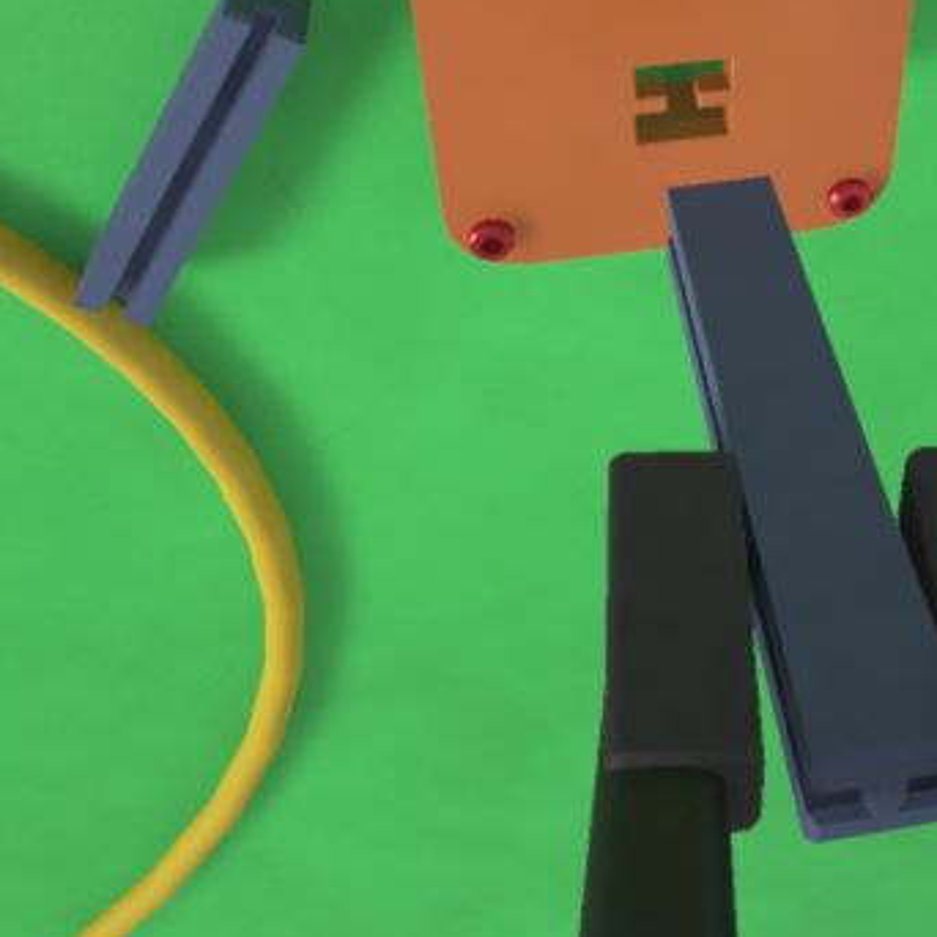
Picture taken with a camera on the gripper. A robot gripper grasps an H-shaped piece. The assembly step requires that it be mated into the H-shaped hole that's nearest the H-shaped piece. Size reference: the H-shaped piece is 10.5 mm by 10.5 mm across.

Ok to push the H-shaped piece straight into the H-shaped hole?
Yes. It's lined up and straight, so guide it straight in.

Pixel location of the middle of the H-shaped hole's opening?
(683, 102)

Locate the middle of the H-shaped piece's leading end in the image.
(716, 215)

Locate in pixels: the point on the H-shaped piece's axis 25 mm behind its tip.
(776, 417)

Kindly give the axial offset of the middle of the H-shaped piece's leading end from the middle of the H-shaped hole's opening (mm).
19

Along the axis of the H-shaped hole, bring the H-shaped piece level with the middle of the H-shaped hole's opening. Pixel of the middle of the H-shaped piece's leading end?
(683, 101)
